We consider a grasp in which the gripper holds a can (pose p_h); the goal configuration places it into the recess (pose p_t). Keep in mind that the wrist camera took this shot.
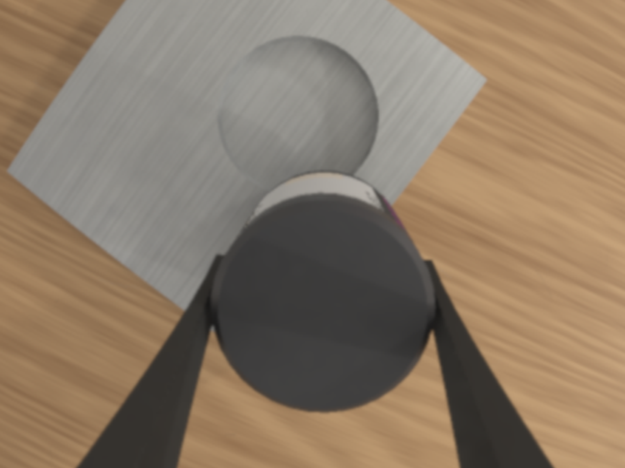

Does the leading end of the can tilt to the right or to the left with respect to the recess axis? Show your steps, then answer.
Leading end at (324, 248)
50 mm back along its center line: (323, 290)
If it were straight, that would be at (330, 281)
The difference has a component of 7.2 px to the left
At about 3.92 px/mm, that's 7.2 / 3.92 = 1.8 mm
Its top leans asin(1.8 / 50) = 2° that way, so its leading end points to the right
Final answer: right
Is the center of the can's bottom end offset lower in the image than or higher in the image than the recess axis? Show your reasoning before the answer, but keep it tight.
Leading end at (324, 248), recess at (298, 115)
Gap along the axis ≈ 6.6 mm
Pushed straight in, it lands at (323, 245)
Its miss has a component of 130.0 px toward the bottom of the picture
Scale that way ≈ 3.0 px/mm
Offset = 130.0 / 3.0 = 43.3 mm
Final answer: lower
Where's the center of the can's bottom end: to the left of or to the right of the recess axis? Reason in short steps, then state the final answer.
Leading end at (324, 248), recess at (298, 115)
Gap along the axis ≈ 6.6 mm
Pushed straight in, it lands at (323, 245)
Its miss has a component of 25.4 px to the right
Scale that way ≈ 3.01 px/mm
Offset = 25.4 / 3.01 = 8.4 mm
Final answer: right
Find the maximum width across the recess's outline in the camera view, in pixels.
162 px
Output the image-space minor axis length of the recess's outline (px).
160 px
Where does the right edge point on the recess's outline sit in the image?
(378, 116)
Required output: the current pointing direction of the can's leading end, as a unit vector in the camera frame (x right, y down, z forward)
[0.01, -0.13, 0.99]
